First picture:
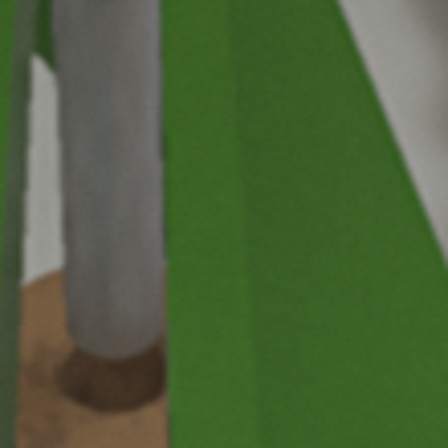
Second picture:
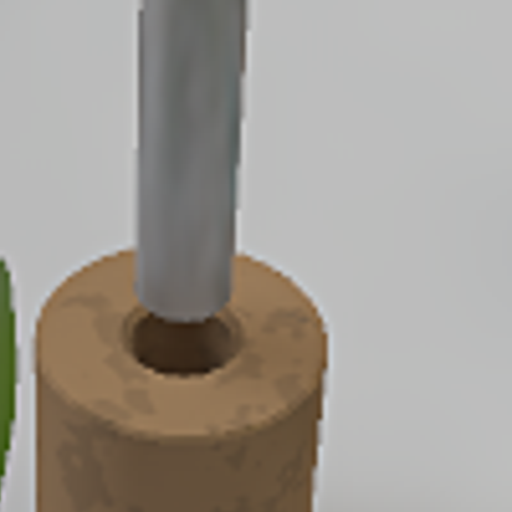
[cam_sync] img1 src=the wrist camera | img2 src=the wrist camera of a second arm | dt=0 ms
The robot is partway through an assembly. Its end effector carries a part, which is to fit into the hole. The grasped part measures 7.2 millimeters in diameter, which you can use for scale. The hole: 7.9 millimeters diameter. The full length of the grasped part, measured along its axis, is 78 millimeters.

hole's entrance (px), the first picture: (115, 364)
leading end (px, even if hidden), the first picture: (114, 327)
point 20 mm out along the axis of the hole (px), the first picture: (108, 163)
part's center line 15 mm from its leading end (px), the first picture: (110, 174)
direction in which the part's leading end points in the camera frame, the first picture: [0.03, 0.86, 0.52]
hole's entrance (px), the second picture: (182, 334)
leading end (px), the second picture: (183, 295)
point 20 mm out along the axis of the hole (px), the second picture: (191, 120)
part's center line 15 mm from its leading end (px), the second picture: (189, 132)
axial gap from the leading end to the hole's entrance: 4 mm
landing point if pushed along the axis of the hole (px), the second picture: (181, 334)
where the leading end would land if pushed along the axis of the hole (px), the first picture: (115, 364)
